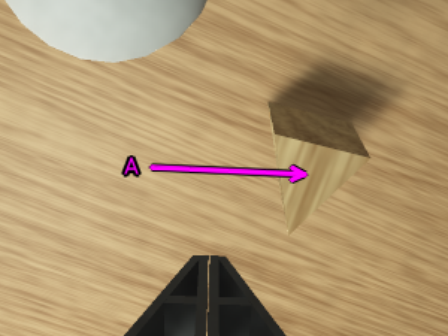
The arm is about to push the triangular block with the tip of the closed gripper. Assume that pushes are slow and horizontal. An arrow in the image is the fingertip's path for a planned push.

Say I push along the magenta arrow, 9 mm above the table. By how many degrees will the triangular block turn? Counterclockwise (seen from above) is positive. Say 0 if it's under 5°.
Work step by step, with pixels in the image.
The push goes from (152, 167) to (304, 174).
In the image, it goes mostly right.
The center of mass is at (305, 157). Projected to the push's height, it's at (302, 150).
The push's line passes below the center of mass.
Pushing right, below the center of mass, turns it counterclockwise.
Answer: 42
